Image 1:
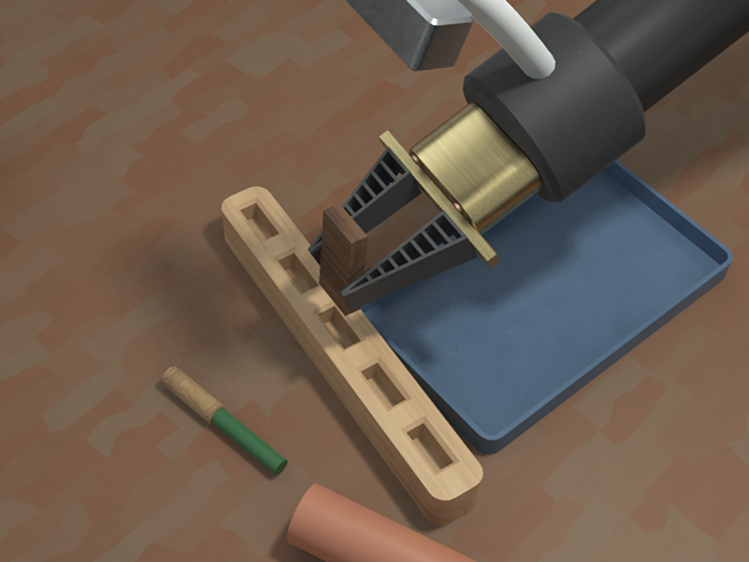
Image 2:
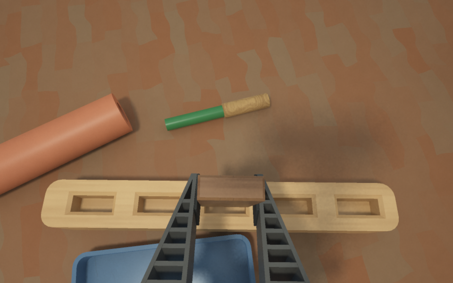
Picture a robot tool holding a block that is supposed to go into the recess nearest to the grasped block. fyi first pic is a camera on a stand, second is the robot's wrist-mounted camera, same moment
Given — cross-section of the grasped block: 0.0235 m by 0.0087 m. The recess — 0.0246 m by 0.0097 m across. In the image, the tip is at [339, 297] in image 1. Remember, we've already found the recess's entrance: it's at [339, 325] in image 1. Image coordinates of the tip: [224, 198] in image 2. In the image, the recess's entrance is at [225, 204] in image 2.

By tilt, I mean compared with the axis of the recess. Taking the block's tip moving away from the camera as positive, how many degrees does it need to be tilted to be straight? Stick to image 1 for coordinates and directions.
5.1°

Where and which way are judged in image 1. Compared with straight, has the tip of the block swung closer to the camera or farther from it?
closer

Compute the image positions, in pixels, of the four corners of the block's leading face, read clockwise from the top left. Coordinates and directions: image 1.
[321, 285], [333, 280], [357, 310], [345, 315]

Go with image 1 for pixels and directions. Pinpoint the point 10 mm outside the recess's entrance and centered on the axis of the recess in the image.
[339, 313]

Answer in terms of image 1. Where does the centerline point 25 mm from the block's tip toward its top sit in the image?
[342, 262]

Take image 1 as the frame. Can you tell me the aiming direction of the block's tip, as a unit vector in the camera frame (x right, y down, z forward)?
[-0.07, 0.67, 0.74]

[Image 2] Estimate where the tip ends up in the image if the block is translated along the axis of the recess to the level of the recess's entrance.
[225, 204]

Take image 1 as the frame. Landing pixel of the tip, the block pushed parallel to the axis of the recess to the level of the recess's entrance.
[339, 325]

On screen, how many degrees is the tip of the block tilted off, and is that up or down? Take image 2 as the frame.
5.0°, up

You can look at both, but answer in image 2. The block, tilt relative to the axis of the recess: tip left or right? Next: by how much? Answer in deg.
2.8° left

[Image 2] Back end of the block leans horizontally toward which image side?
Right
